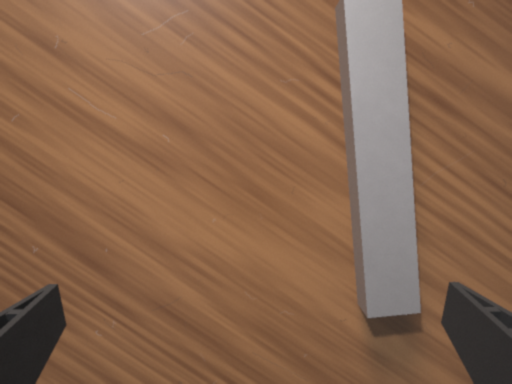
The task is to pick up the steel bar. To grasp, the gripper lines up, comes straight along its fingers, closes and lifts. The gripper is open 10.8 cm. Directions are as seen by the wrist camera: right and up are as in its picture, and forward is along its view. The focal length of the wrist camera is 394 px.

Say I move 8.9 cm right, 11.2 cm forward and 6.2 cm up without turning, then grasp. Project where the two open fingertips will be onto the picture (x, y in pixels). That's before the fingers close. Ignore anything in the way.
(316, 137) and (506, 137)

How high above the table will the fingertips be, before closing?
1.7 cm

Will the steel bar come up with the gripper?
Yes.
